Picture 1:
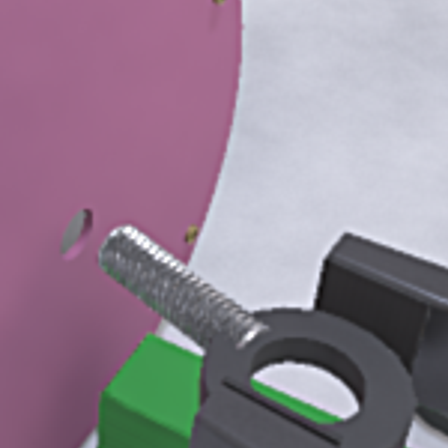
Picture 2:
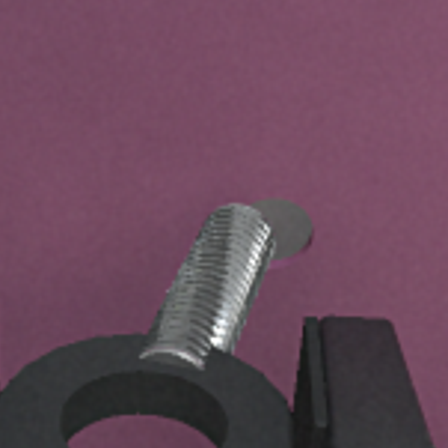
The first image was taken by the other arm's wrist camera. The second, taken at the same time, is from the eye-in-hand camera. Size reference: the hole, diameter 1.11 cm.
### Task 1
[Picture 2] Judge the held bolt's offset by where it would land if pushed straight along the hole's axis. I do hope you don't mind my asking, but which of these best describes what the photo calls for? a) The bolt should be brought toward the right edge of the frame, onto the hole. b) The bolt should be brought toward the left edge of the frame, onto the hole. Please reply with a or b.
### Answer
a
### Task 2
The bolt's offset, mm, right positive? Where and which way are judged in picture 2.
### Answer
-4.3 mm
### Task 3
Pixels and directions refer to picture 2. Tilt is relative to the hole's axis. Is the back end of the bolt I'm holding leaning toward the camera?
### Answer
Yes.
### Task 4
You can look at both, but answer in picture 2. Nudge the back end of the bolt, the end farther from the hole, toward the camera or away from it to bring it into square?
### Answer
Away from it
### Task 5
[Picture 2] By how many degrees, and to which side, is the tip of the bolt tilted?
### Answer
14° to the right
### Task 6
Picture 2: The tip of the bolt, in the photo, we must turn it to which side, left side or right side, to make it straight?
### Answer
left
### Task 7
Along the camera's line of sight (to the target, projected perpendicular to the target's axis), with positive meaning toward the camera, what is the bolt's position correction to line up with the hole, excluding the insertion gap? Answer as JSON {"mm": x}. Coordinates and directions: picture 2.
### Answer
{"mm": -7.5}
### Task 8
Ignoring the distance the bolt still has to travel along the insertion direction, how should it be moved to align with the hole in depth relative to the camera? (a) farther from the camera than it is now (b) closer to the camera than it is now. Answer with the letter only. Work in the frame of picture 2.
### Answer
a
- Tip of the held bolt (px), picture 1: (115, 246)
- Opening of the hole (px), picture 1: (77, 234)
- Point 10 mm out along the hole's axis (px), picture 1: (120, 255)
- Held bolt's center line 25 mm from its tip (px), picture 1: (216, 324)
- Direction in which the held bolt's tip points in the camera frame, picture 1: [-0.60, -0.45, 0.66]
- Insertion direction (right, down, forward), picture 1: [-0.78, -0.35, 0.52]
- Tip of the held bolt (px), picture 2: (239, 236)
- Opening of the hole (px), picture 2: (272, 234)
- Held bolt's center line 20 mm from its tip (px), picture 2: (200, 321)
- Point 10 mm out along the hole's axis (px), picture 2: (275, 274)
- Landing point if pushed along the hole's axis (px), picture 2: (238, 188)
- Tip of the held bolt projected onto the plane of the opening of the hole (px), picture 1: (62, 221)
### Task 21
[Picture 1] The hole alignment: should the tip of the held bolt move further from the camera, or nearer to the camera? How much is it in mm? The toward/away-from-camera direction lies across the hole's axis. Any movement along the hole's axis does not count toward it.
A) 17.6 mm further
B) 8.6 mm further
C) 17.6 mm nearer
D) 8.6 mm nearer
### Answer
B
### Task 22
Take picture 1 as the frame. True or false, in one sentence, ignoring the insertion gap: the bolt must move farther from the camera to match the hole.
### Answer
True, it must move farther from the camera.
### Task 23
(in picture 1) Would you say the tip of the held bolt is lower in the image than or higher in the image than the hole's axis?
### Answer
Higher
